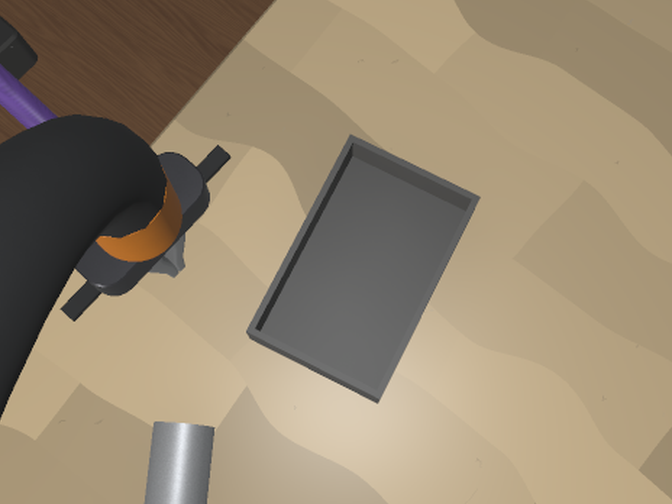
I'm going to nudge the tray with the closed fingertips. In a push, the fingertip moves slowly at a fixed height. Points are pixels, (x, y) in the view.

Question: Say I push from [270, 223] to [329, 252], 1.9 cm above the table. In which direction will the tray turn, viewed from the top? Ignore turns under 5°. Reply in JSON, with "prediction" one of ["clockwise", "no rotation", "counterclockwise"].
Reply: {"prediction": "no rotation"}
